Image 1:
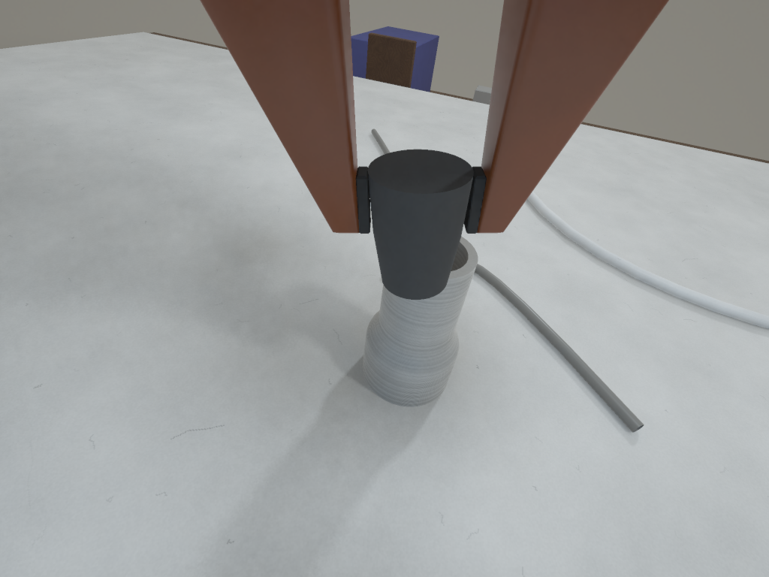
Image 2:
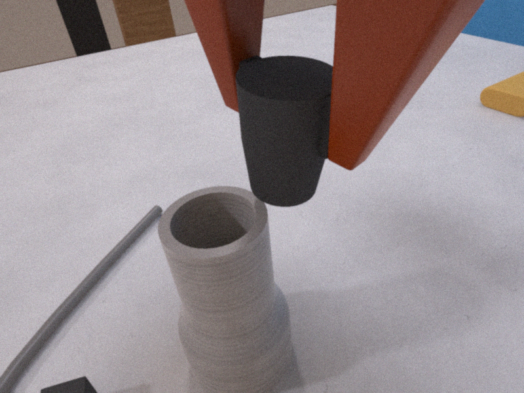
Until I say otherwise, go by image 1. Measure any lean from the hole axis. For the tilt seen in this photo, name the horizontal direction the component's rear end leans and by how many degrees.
Left, 7°

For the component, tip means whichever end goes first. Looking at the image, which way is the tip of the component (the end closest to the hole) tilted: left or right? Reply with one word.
right

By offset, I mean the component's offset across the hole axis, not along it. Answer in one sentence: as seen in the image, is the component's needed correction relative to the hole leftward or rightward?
Its needed correction is rightward.

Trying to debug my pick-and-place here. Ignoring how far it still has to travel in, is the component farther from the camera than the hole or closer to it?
Closer

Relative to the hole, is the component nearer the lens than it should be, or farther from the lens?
Nearer

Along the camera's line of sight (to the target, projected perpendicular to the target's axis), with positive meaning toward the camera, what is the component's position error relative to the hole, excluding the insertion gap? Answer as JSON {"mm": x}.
{"mm": 20}
